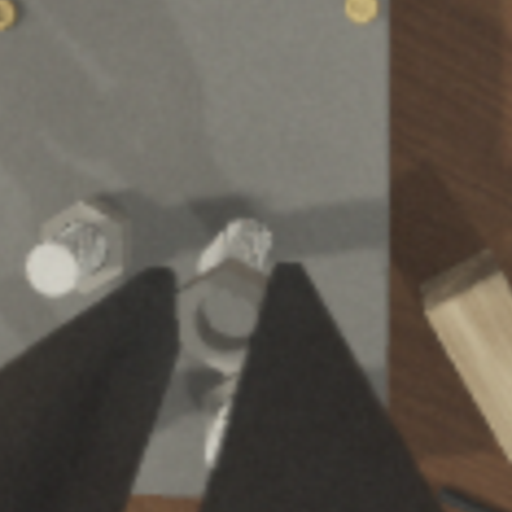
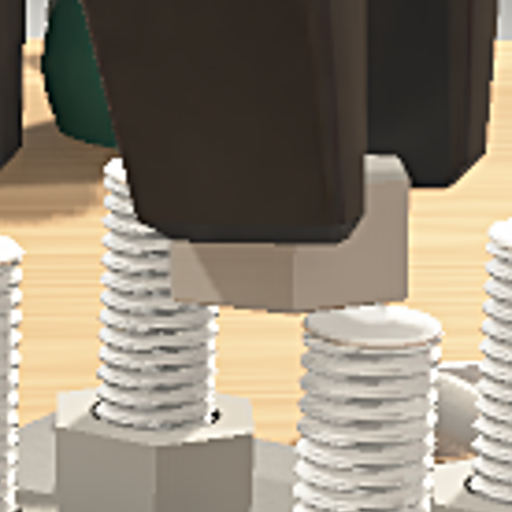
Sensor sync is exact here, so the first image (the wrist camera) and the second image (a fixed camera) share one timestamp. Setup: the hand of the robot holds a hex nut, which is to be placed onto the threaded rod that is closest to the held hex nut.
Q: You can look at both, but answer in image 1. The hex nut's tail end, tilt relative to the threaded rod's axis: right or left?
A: Left
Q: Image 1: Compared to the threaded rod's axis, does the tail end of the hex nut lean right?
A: No
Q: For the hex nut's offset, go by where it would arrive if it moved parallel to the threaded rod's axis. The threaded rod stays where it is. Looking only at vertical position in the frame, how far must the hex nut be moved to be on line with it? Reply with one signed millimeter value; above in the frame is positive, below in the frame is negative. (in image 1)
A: +6.0 mm
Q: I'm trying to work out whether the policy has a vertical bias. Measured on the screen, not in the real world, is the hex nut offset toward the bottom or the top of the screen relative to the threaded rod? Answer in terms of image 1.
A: Bottom
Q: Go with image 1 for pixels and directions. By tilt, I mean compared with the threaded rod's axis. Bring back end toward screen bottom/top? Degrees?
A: Toward screen top, 4°
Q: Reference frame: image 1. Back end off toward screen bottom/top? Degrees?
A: Toward screen bottom, 4°
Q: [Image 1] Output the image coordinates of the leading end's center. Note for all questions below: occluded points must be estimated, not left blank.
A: (234, 307)
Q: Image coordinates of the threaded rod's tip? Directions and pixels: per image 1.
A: (226, 271)
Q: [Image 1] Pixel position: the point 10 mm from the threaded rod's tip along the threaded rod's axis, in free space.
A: (218, 283)
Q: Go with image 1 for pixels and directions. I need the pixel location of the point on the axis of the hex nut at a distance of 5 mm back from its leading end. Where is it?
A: (229, 316)
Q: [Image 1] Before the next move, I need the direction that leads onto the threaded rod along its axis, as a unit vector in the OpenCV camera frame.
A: [0.00, -0.17, 0.99]
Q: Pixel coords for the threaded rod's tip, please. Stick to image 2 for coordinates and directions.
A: (372, 321)
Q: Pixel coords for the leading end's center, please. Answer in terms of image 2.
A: (286, 289)
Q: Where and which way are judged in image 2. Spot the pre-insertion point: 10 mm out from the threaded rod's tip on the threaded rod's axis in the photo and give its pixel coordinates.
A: (380, 180)
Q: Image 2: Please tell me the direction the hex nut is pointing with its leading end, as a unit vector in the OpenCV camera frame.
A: [-0.01, 0.97, 0.23]
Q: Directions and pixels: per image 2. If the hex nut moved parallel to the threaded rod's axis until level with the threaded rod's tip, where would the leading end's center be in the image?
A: (285, 311)
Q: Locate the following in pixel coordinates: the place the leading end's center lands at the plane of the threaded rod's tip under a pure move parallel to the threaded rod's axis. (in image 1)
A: (235, 305)
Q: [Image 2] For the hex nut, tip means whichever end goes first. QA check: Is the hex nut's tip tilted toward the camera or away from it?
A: The tip is tilted 4° toward the camera.
